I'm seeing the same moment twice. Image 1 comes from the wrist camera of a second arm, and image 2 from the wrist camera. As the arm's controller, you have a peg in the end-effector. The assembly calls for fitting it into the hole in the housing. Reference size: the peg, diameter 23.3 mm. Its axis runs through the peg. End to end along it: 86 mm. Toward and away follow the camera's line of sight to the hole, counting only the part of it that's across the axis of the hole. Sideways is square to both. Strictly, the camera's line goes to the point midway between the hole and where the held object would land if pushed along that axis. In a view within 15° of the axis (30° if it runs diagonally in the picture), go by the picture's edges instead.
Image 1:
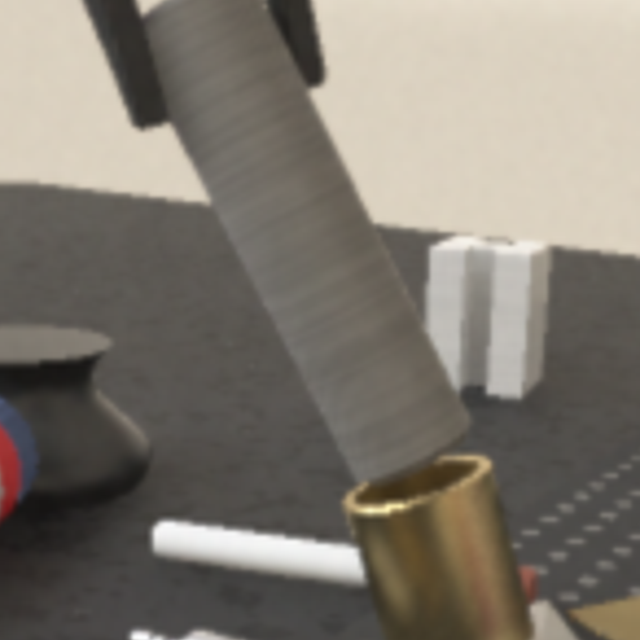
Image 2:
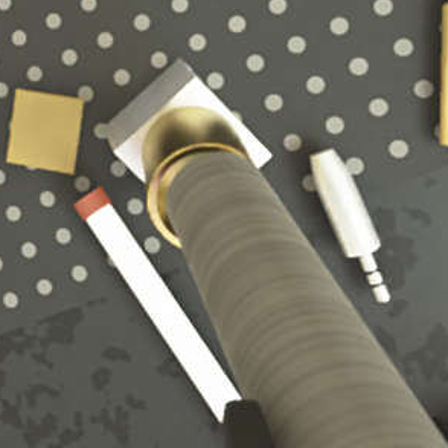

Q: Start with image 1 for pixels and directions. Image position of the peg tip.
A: x=418, y=459

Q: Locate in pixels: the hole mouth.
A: x=416, y=481

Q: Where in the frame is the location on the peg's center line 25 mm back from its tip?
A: x=355, y=334

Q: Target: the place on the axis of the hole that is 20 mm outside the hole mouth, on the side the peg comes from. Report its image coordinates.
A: x=387, y=377

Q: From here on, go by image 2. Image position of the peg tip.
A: x=213, y=193

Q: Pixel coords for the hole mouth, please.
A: x=207, y=200

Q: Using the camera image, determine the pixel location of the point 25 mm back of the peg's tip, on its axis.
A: x=247, y=255

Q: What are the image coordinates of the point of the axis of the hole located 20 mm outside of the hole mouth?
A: x=219, y=237

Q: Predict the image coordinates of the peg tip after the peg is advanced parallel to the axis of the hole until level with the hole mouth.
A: x=210, y=185

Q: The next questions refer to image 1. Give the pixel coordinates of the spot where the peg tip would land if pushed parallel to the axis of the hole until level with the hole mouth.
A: x=425, y=484

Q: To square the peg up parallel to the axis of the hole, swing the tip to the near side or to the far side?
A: far side

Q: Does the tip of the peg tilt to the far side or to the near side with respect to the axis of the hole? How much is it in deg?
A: near side, 2.2°

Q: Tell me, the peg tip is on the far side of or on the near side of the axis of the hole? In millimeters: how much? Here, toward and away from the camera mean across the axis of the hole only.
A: near side, 3.5 mm

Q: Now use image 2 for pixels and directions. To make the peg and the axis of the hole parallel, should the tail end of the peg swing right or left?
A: left
